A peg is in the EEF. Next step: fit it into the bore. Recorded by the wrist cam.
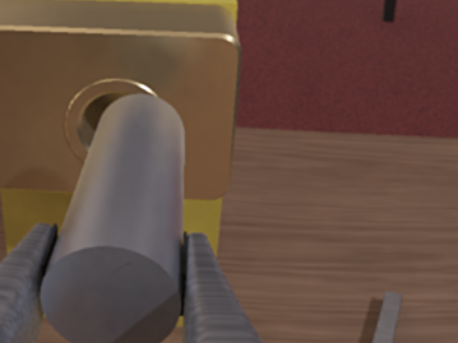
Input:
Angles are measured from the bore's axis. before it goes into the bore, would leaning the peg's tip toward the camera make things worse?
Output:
no

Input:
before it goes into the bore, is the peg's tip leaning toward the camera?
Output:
no

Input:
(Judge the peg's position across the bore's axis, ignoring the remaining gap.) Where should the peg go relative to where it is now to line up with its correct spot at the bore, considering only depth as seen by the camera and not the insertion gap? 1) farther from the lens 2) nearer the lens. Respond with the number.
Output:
1

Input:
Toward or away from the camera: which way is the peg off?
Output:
Toward the camera

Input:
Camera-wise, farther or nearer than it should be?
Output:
Nearer

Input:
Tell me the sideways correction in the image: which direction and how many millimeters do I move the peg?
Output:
Left, 9.1 mm

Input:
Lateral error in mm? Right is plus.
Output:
9.1 mm

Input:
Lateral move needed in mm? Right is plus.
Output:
-9.1 mm
